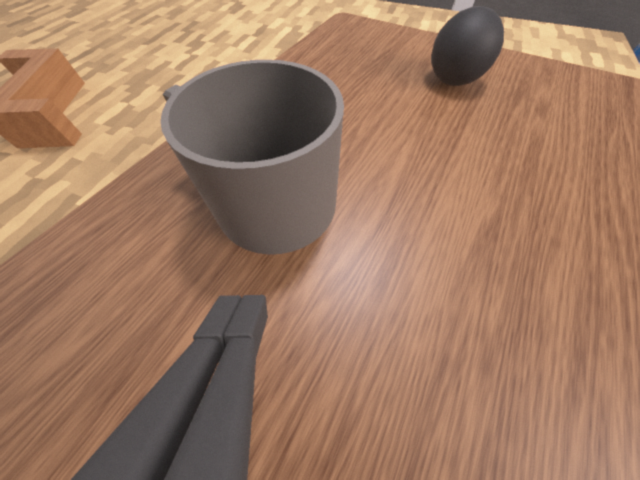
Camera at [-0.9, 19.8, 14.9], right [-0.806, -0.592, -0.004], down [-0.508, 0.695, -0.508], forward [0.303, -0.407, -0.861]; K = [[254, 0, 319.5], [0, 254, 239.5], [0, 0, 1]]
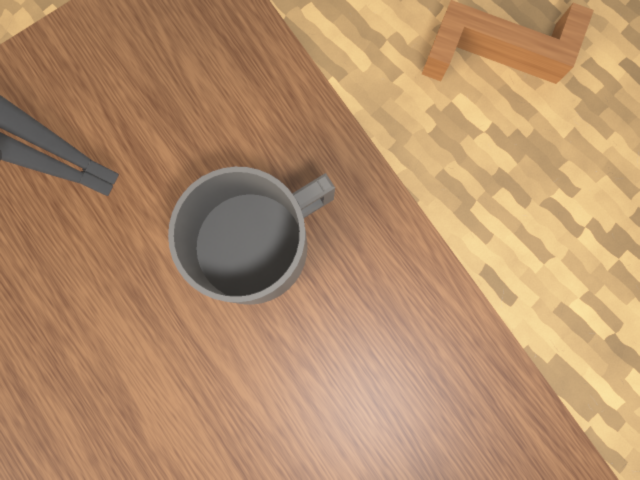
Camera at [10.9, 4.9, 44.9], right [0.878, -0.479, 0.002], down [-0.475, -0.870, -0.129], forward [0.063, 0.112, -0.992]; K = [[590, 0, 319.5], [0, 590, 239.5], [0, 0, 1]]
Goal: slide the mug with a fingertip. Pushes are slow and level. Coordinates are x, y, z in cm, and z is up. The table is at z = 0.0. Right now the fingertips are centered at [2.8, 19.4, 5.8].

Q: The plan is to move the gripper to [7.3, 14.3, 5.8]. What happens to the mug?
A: It slides along with almost no turn.
